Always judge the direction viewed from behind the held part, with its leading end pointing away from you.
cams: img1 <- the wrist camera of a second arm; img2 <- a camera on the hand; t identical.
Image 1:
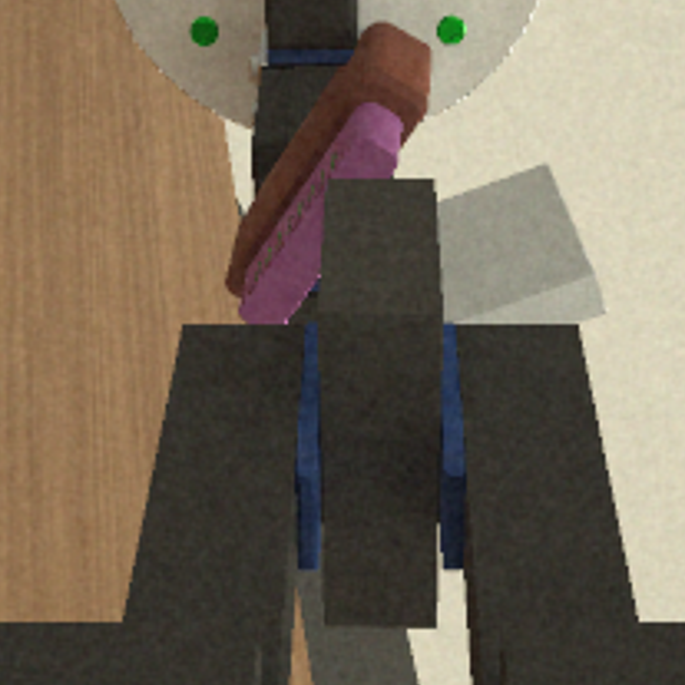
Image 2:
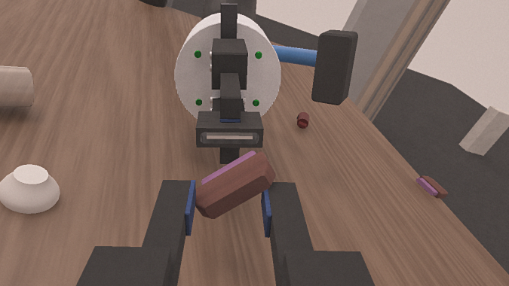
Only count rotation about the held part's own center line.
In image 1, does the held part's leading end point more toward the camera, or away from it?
toward

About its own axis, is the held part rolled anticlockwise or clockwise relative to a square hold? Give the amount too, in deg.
anticlockwise, 31°
